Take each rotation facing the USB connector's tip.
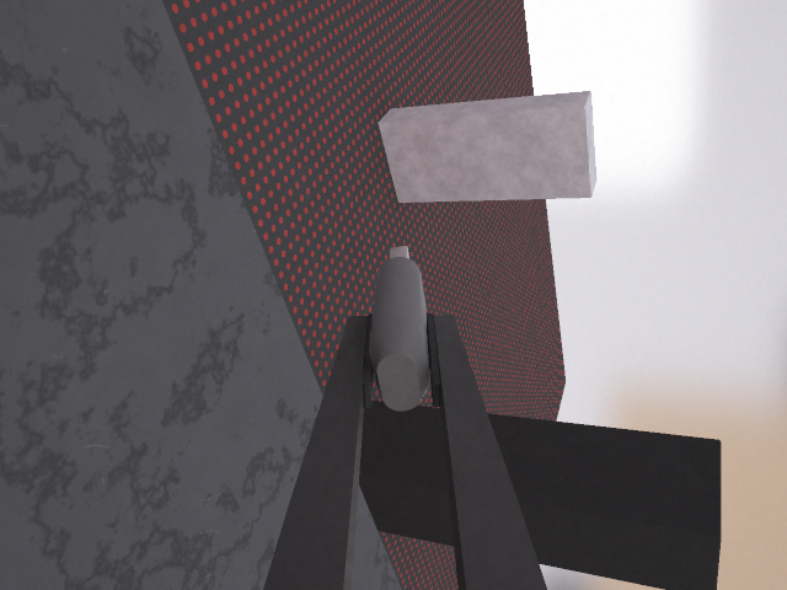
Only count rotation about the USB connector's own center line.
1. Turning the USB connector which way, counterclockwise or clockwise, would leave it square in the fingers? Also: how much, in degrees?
9° counterclockwise
